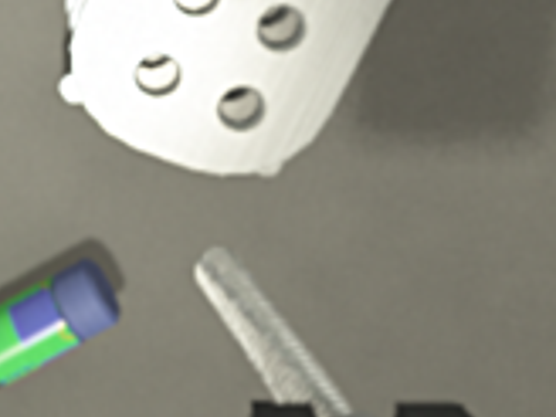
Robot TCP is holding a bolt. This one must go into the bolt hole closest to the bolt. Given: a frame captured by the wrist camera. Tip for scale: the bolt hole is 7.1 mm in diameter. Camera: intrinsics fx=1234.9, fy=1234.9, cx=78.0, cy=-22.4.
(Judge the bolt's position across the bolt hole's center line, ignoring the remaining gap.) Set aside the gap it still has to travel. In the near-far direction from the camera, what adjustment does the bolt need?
Move it nearer the camera.
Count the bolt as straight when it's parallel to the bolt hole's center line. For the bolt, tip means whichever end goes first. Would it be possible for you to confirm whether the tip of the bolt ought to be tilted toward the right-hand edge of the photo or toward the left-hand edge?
It ought to be tilted toward the right-hand edge.
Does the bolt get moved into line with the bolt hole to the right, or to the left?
left
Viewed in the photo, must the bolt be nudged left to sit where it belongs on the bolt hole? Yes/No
Yes
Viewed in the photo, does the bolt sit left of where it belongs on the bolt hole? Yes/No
No
